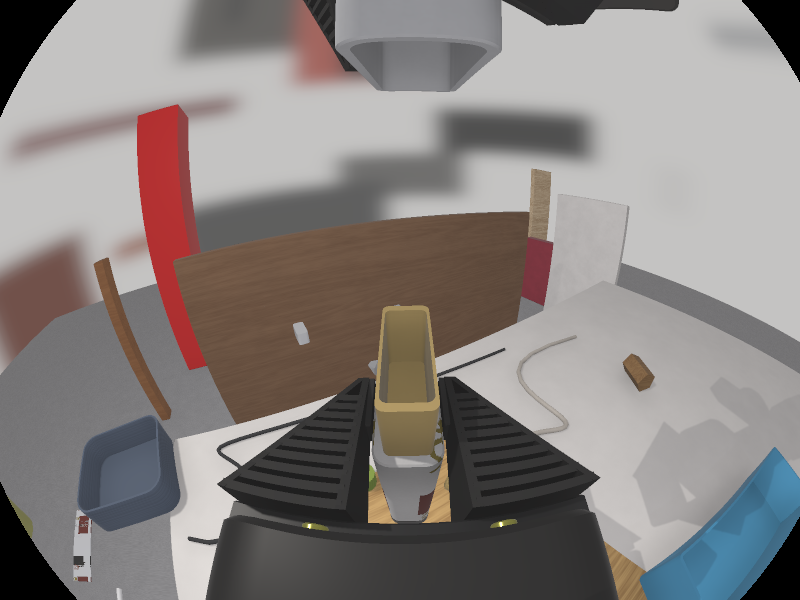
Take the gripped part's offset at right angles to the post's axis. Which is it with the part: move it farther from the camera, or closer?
Move it farther from the camera, 0.9 mm.
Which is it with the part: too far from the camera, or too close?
Too close to the camera, 0.9 mm.
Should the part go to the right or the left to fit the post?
It should go to the left.
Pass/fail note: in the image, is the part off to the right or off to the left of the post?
Off to the right
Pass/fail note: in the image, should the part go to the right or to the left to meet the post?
To the left
